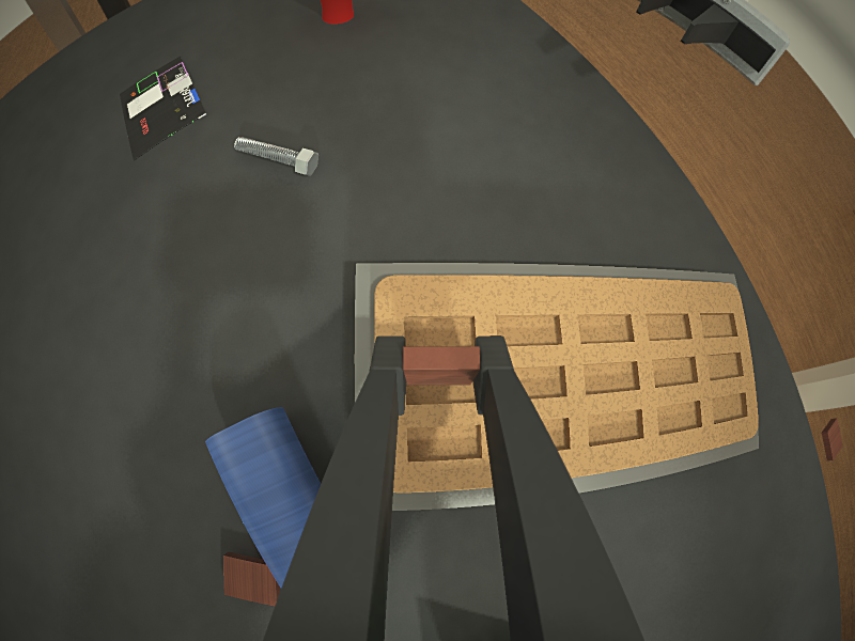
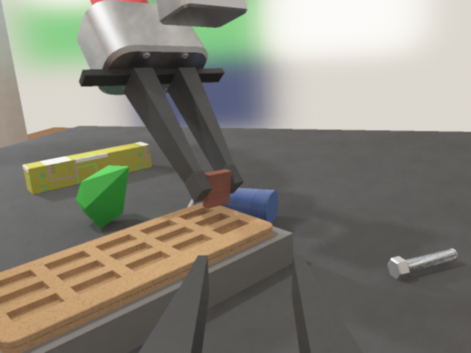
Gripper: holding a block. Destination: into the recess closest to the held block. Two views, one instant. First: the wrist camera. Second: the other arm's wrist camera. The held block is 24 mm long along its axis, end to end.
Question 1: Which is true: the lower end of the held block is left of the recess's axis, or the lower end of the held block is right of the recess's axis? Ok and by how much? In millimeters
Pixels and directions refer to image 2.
3.4 mm right
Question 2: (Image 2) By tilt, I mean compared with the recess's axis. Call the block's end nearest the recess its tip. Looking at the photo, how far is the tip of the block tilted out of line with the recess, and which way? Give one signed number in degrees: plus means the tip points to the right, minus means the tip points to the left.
-6°
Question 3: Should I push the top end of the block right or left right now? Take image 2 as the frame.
Left
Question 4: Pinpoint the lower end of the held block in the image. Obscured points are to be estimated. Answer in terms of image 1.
(439, 376)
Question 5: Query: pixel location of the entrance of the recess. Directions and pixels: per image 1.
(442, 387)
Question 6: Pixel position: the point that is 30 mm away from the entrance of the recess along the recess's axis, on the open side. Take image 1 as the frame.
(455, 376)
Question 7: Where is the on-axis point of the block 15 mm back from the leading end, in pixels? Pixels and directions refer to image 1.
(440, 365)
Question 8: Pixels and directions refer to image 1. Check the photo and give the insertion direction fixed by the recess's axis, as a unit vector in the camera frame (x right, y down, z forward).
[-0.08, 0.26, 0.96]
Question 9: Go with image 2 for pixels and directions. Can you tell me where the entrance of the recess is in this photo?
(212, 219)
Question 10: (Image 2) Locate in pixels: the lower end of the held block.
(216, 204)
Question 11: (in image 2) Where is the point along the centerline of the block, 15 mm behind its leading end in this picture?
(217, 184)
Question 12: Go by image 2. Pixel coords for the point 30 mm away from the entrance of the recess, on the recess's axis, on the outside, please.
(209, 180)
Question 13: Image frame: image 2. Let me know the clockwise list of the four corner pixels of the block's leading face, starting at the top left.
(202, 206), (224, 200), (229, 203), (207, 208)
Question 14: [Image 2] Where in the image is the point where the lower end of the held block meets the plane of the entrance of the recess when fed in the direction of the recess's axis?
(217, 219)
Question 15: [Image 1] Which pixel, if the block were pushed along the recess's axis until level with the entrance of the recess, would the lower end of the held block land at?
(435, 380)
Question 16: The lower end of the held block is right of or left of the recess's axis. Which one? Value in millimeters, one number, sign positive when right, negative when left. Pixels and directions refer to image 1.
-2.5
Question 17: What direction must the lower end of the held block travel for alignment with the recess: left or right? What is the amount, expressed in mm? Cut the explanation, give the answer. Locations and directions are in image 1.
2.5 mm right
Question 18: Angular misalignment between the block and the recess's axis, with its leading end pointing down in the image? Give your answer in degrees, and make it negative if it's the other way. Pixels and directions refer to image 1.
4
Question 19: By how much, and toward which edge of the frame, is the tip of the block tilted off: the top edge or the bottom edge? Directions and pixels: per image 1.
4° toward the bottom edge
